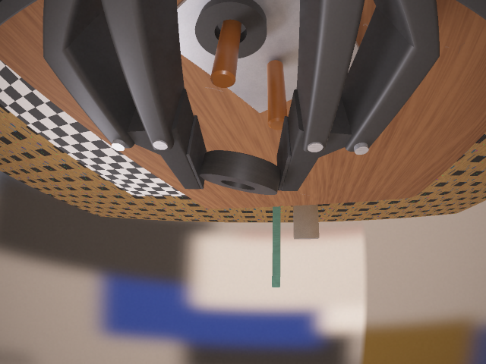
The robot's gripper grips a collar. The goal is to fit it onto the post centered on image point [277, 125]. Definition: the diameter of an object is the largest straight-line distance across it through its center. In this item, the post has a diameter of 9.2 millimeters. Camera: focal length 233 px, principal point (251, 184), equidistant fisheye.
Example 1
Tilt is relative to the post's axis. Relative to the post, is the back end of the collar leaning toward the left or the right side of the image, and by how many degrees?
Toward the left side, 11 degrees

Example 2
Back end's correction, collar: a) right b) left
a

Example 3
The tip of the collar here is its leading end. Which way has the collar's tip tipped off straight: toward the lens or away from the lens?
Toward the lens, by 11°.

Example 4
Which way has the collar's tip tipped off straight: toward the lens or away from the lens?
Toward the lens, by 11°.

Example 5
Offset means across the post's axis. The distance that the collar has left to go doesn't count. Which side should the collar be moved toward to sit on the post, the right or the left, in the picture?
right

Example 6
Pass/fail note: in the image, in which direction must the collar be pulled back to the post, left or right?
Right
